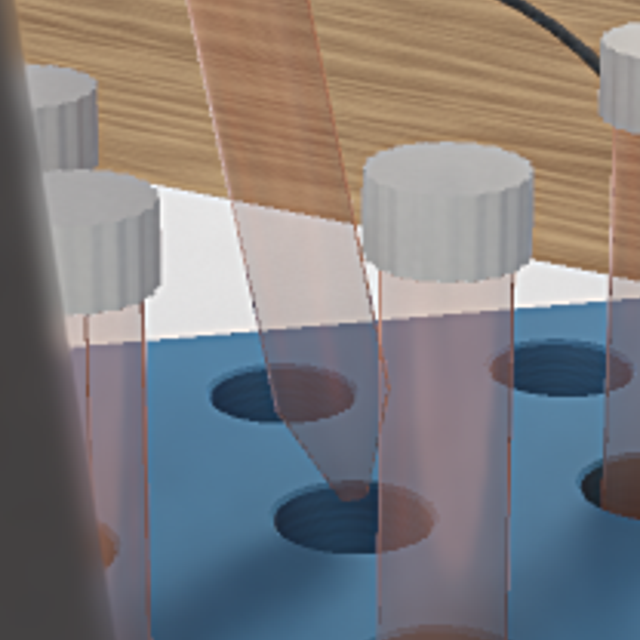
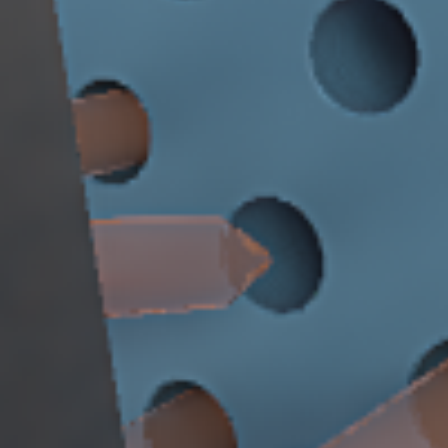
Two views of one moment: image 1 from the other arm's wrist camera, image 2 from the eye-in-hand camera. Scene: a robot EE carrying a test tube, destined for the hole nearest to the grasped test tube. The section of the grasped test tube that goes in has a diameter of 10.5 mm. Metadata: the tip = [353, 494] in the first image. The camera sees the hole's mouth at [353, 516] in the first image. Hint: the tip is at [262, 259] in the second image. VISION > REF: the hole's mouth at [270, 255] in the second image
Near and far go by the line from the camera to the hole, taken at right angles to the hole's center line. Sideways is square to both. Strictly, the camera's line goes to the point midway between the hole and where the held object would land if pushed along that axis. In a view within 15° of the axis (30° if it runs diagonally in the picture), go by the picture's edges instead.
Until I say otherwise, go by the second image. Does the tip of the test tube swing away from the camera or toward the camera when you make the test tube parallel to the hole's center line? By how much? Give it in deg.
away, 2°

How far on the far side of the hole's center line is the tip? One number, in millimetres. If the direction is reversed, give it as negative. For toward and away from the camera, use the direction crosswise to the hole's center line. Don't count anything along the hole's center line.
0.0
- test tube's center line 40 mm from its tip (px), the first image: [263, 71]
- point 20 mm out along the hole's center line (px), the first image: [354, 309]
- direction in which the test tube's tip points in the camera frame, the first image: [0.21, 0.95, 0.23]
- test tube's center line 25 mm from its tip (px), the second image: [122, 266]
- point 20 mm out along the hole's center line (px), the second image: [179, 294]
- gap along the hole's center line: 2.1 mm
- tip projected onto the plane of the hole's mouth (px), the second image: [271, 255]
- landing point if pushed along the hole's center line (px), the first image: [353, 516]
